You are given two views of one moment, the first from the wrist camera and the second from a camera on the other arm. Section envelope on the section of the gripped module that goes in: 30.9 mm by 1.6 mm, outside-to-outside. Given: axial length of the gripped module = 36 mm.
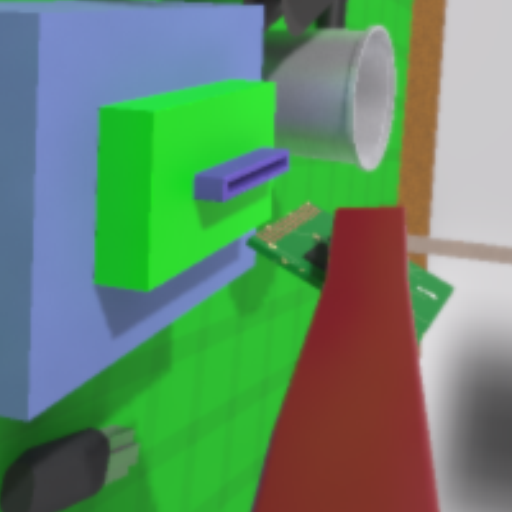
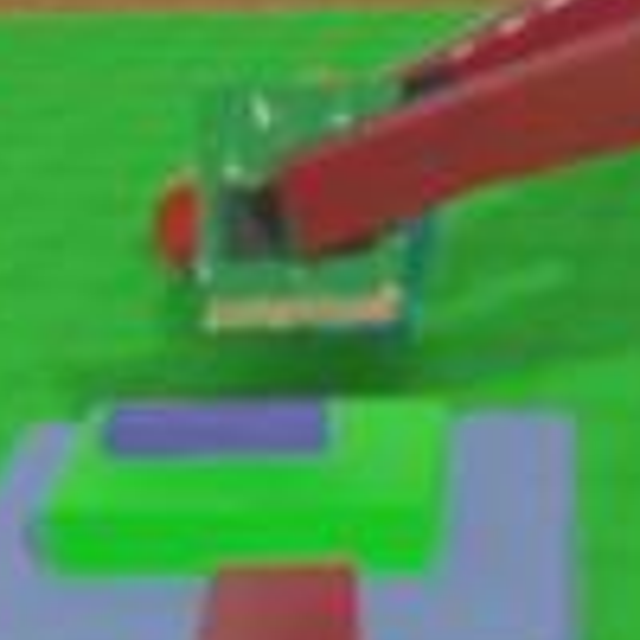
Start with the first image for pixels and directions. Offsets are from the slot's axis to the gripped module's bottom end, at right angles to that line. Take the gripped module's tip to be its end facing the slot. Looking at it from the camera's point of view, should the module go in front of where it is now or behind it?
behind
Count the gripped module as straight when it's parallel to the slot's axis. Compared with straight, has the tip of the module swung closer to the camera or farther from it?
closer
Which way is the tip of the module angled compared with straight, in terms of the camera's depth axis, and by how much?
Toward the camera, 6°
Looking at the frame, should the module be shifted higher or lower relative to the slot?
Higher
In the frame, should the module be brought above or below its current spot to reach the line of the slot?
Above
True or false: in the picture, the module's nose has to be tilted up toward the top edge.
False
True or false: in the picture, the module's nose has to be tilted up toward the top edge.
False
